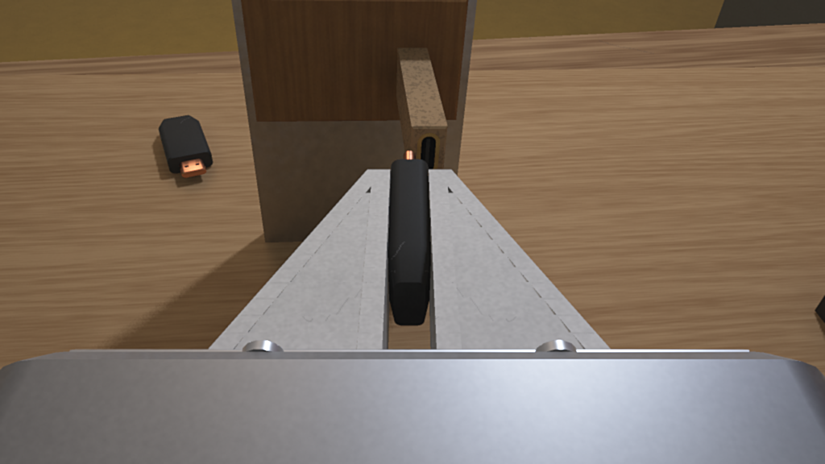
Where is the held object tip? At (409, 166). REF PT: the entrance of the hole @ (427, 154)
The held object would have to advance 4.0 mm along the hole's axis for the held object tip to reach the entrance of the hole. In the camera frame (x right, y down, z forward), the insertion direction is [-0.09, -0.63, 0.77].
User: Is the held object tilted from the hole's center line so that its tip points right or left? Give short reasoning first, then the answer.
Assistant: Tip at (409, 166)
30 mm back along its center line: (409, 274)
If it were straight, that would be at (425, 268)
The difference has a component of 16.9 px left
At about 5.93 px/mm, that's 16.9 / 5.93 = 2.8 mm
Its back end leans asin(2.8 / 30) = 5° that way, so its tip points right
=> right
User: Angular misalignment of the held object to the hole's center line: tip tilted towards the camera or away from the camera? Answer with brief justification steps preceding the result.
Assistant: If it were straight, the held object would be seen about 35° from end-on
It's seen about 37° from end-on
Its back end leans 37 - 35 = 2° away from the camera, so its tip points towards the camera
=> towards
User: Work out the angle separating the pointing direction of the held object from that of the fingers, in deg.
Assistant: 0
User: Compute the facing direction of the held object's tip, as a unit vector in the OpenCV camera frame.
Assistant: [0.00, -0.67, 0.74]
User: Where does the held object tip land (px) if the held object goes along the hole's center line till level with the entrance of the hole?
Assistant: (407, 155)
